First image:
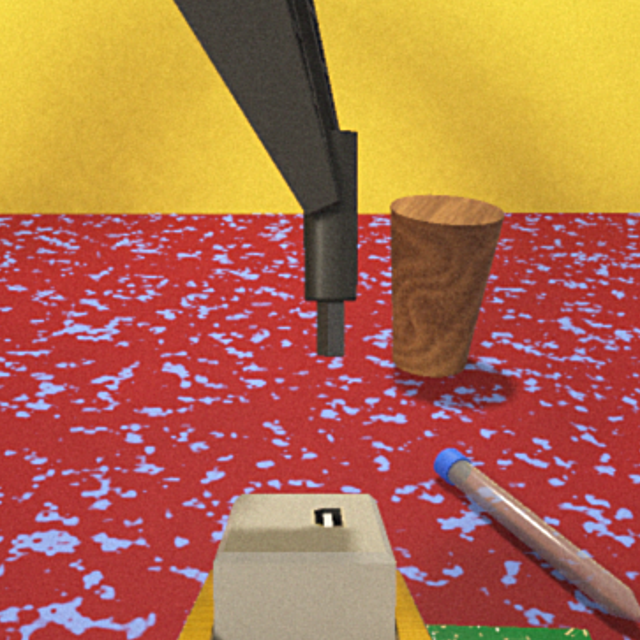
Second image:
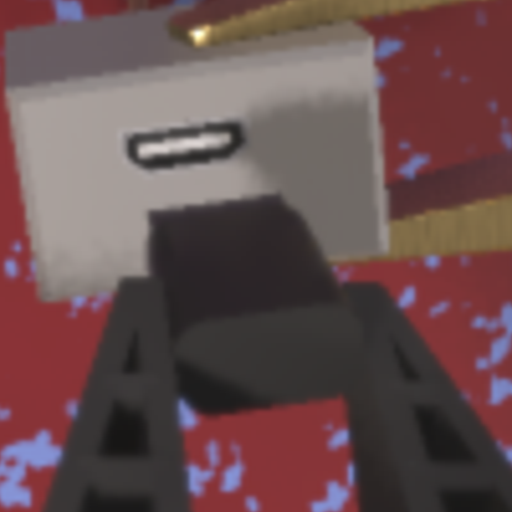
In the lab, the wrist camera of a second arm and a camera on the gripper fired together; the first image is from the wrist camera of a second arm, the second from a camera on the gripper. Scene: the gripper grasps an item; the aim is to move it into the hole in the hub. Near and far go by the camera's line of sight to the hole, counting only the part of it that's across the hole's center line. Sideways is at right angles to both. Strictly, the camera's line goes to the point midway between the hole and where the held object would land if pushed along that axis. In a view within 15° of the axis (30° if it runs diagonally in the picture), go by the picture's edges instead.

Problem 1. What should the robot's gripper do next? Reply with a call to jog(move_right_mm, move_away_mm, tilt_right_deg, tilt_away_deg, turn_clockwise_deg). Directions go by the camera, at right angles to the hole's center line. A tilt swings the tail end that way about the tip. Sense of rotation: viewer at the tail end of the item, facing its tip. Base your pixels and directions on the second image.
jog(0.0, 0.2, 0, 0, 0)
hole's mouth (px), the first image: (328, 516)
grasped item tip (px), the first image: (329, 354)
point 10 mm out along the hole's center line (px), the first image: (328, 461)
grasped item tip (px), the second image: (215, 221)
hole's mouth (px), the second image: (185, 146)
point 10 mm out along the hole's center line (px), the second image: (195, 170)
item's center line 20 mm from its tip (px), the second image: (243, 292)
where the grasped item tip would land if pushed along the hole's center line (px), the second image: (185, 145)
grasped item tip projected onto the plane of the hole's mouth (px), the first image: (329, 516)
